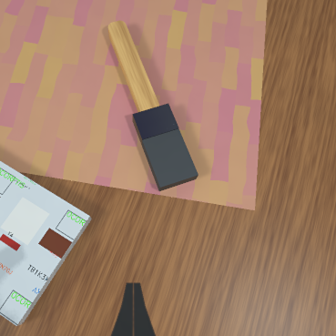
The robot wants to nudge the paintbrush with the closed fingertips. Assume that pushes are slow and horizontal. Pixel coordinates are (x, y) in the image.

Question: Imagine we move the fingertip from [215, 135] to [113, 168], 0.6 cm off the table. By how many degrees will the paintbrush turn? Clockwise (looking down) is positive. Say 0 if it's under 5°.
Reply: 39
